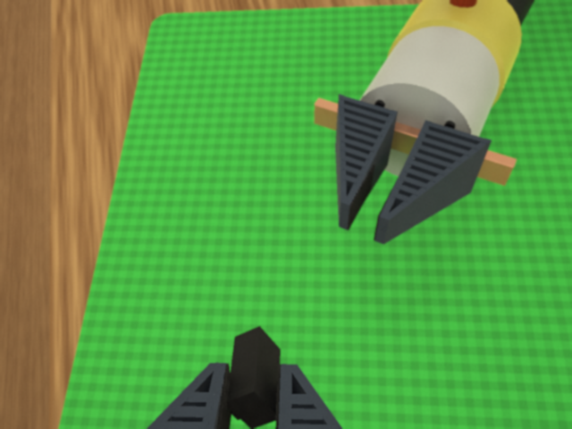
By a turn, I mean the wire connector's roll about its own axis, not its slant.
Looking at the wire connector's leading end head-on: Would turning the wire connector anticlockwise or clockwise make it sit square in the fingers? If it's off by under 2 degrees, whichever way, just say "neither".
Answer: Anticlockwise
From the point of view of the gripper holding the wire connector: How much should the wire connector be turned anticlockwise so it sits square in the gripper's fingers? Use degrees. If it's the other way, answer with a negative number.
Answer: -32
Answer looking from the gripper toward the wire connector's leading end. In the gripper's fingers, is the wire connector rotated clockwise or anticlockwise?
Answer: Anticlockwise
